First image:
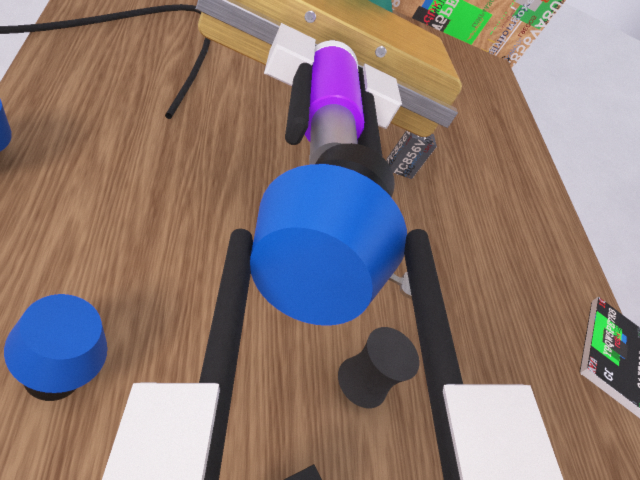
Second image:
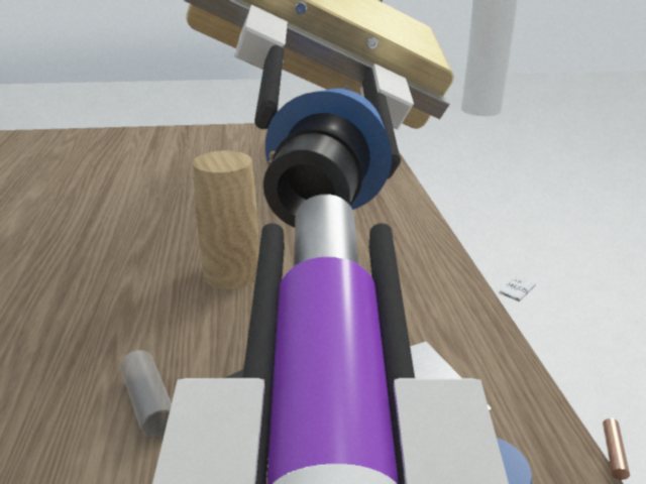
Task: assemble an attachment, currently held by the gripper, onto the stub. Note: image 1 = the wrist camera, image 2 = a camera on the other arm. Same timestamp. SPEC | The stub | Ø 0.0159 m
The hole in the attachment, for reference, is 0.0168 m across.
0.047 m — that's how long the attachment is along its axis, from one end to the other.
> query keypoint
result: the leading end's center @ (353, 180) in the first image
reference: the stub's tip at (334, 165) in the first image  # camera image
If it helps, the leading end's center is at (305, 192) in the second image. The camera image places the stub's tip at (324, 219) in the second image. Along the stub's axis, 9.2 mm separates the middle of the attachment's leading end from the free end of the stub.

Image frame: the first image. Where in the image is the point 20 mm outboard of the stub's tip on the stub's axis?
(335, 200)

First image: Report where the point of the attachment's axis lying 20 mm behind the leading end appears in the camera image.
(337, 217)

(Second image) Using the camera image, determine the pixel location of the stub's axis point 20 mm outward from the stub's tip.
(323, 179)

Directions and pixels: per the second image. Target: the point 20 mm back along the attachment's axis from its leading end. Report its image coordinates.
(321, 164)

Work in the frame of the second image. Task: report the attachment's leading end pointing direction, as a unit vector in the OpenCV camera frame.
[-0.23, 0.53, -0.82]

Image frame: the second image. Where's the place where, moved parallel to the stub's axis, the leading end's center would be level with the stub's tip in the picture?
(305, 211)

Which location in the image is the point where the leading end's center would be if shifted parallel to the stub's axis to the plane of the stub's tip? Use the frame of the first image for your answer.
(352, 164)

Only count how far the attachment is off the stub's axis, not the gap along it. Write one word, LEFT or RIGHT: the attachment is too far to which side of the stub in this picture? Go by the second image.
LEFT

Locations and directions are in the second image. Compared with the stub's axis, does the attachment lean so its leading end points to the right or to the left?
left

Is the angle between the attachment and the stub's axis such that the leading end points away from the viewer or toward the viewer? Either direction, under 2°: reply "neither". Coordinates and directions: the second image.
toward

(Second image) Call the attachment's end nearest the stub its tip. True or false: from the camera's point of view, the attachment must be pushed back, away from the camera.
True

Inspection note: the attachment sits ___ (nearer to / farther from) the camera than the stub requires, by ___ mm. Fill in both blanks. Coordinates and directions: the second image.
Nearer to, 2.6 mm
